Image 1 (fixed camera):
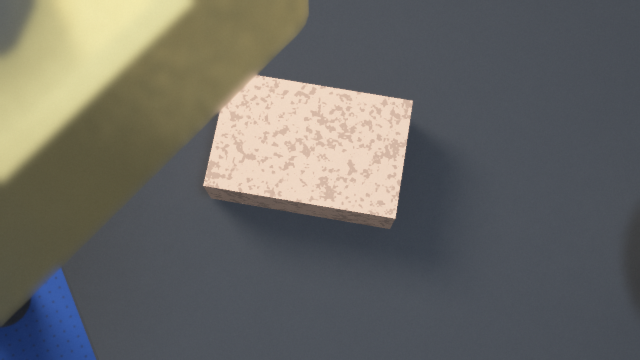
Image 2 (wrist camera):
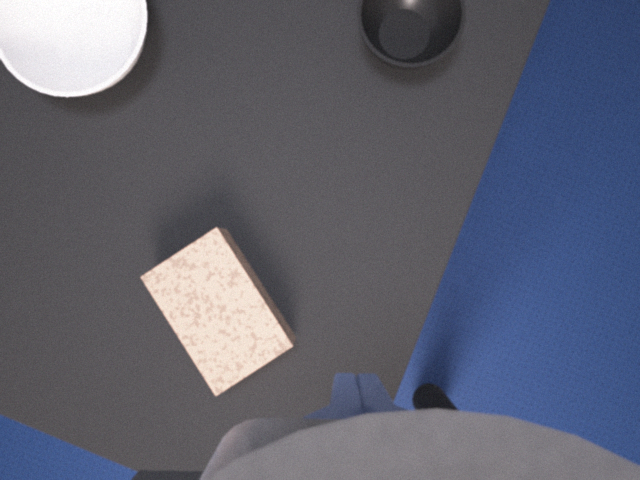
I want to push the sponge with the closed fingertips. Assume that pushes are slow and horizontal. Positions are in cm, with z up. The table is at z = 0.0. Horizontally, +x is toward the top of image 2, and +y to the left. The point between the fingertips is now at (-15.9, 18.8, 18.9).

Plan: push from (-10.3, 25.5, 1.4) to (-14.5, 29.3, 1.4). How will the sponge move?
It slides, and turns counterclockwise by about 25° (seen from above).
